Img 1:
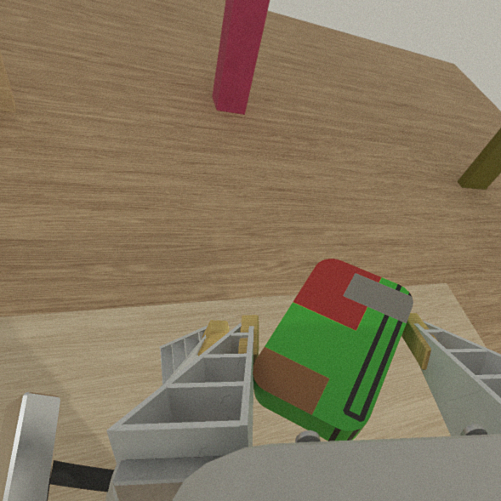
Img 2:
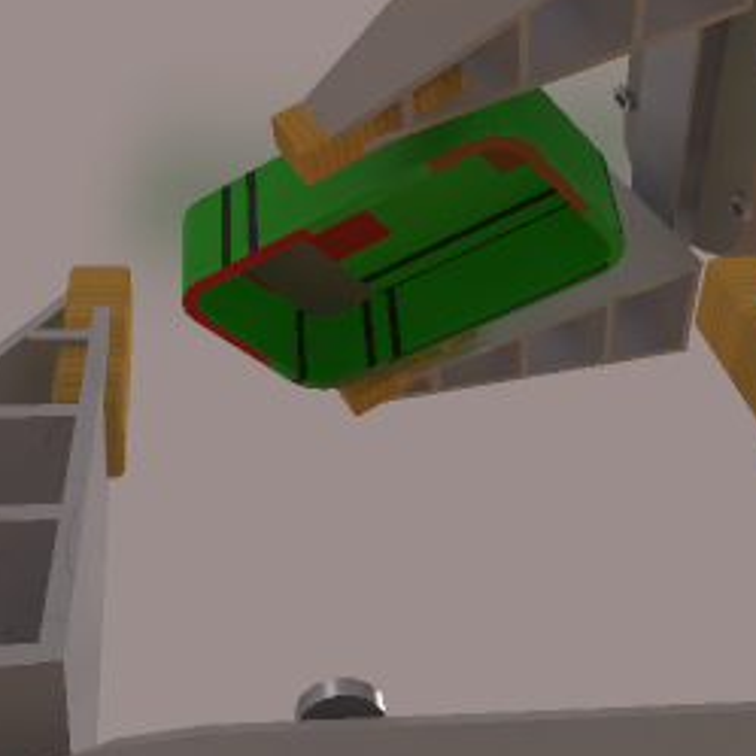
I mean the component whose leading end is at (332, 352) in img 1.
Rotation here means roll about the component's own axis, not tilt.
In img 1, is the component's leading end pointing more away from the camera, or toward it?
Away

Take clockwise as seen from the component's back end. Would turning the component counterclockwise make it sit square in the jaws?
Yes

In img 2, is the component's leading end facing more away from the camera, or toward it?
Toward

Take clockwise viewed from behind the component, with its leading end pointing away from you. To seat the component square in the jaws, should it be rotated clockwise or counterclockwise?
Counterclockwise

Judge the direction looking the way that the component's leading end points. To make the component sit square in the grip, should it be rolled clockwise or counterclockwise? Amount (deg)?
Counterclockwise, 30°
